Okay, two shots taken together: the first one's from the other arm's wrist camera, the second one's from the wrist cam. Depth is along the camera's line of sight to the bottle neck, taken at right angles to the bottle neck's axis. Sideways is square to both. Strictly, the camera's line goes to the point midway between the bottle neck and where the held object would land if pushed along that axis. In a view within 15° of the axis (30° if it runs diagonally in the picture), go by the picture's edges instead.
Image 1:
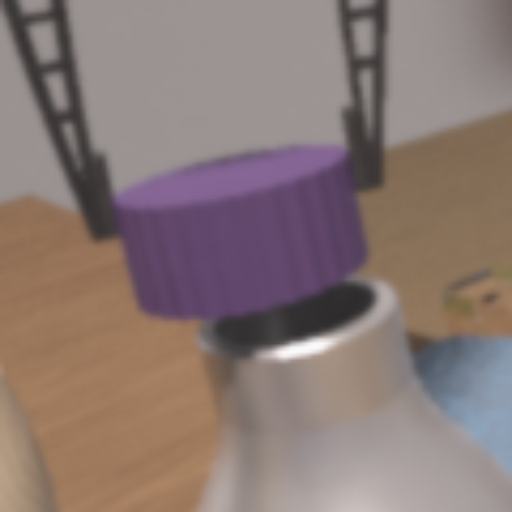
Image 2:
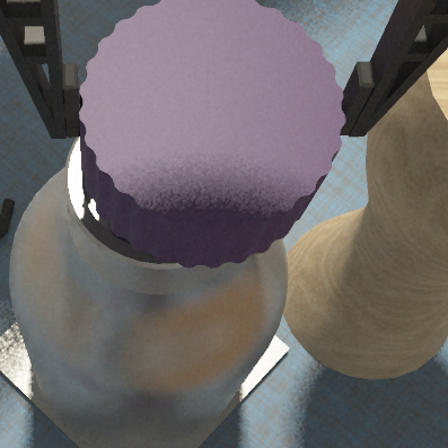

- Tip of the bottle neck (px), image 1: (295, 311)
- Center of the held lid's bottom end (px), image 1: (252, 277)
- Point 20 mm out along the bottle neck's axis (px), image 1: (273, 211)
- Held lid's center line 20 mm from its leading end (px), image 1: (229, 174)
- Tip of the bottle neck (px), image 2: (161, 176)
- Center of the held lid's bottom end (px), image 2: (198, 157)
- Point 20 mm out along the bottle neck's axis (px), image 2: (168, 125)
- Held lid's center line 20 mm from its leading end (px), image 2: (212, 104)
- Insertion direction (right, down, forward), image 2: [0.00, 0.33, 0.94]
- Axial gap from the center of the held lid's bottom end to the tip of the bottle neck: 8.2 mm
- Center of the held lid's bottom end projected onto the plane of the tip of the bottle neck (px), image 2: (193, 177)
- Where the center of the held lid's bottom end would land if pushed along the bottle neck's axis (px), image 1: (262, 317)
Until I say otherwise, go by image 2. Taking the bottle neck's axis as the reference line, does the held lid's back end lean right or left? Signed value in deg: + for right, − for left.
1
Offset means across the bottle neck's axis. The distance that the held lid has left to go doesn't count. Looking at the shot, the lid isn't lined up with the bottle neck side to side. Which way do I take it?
Left
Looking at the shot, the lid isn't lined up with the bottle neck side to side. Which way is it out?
Right
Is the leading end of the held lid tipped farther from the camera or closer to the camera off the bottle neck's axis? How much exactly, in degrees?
Farther, 2°
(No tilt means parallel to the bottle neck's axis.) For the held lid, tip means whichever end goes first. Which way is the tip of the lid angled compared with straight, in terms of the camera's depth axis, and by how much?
Away from the camera, 2°
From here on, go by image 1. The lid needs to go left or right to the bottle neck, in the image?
Right
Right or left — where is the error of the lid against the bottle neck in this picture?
Left
